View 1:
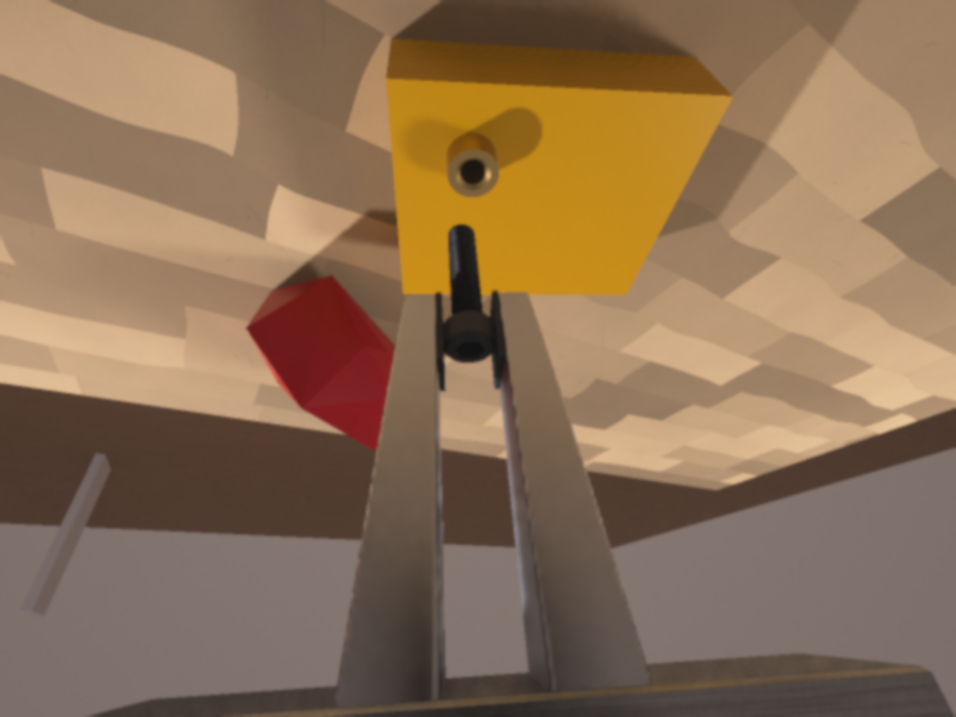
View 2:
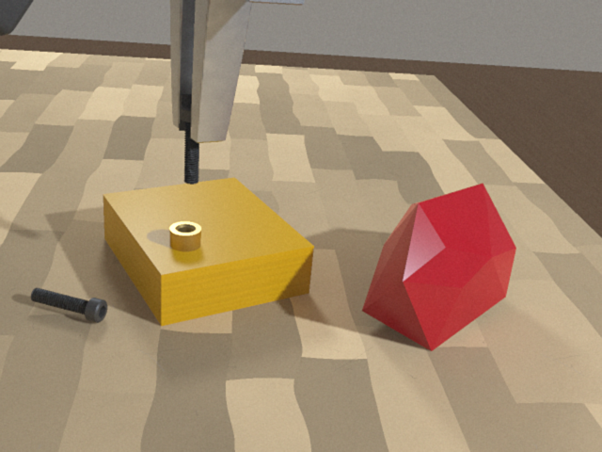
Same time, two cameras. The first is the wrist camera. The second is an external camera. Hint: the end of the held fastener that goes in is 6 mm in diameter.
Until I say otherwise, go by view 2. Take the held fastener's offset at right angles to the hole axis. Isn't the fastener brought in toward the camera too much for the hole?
Yes
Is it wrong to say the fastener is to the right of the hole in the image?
No
